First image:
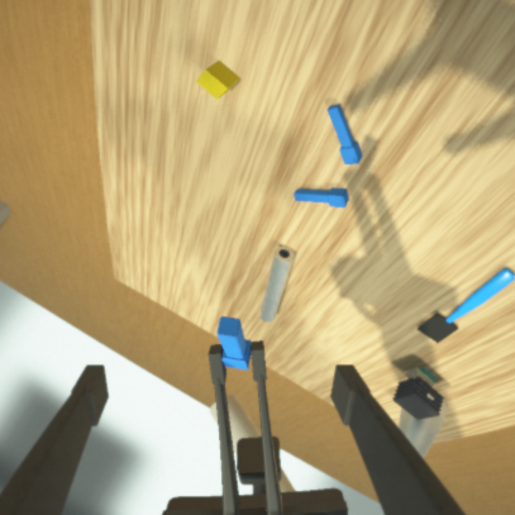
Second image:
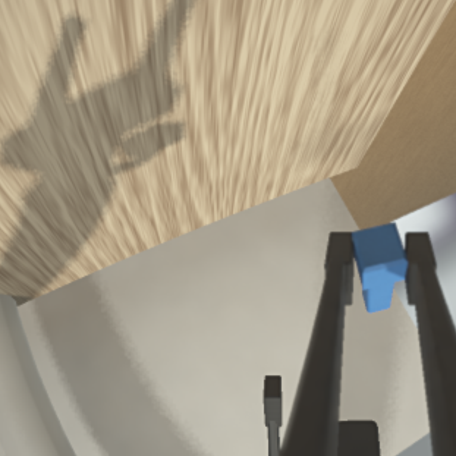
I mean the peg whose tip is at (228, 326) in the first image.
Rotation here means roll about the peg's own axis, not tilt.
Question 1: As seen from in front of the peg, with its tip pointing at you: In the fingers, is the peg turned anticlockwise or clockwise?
clockwise
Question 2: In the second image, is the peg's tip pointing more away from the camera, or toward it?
away
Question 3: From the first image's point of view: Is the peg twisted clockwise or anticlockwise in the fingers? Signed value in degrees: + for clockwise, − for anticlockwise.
+14
